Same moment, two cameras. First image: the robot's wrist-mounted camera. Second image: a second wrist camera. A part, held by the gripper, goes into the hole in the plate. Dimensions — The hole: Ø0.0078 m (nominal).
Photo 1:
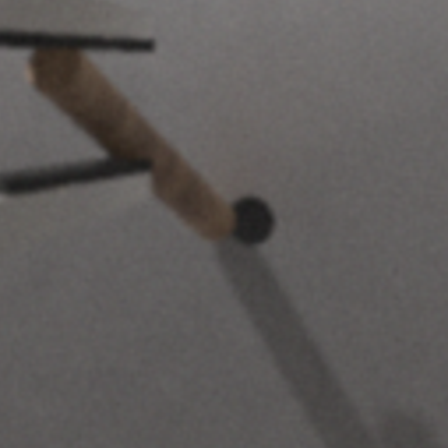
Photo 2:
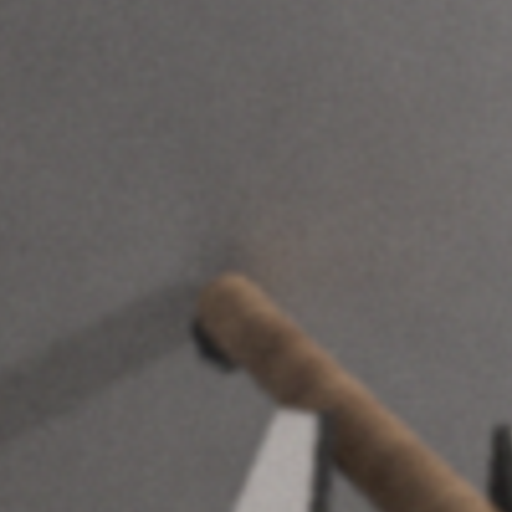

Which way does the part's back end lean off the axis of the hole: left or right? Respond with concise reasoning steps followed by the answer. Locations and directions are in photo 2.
Tip at (226, 305)
50 mm back along its center line: (426, 504)
If it were straight, that would be at (176, 500)
The difference has a component of 245.9 px right
At about 12.75 px/mm, that's 245.9 / 12.75 = 19.3 mm
Its back end leans asin(19.3 / 50) = 23° that way, so its tip points left
Answer: Right
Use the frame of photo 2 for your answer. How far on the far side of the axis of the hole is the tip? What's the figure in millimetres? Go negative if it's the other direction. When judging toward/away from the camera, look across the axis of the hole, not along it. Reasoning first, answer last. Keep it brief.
Photo 2: tip at (226, 305), hole at (225, 338)
Photo 1: tip at (214, 220), hole at (250, 221)
Let g be the gap along the axis, d the offset away from photo 2's camera, and s the offset to the right in photo 2
s ≈ -0.7 mm
In photo 2 it looks -3.3 mm out along the axis: 0.33 g + 0.95 d + 0.01 s = -3.3
In photo 1 it looks 5.2 mm out along the axis: 0.33 g - 0.8 d - 0.5 s = 5.2
Solving: g = 3.4 mm, d = -4.7 mm
Answer: -4.7
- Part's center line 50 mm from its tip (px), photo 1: (89, 99)
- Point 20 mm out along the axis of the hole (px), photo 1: (206, 237)
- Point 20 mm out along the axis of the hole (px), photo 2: (208, 404)
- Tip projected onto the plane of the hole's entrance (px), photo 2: (229, 295)
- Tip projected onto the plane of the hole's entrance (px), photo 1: (221, 218)
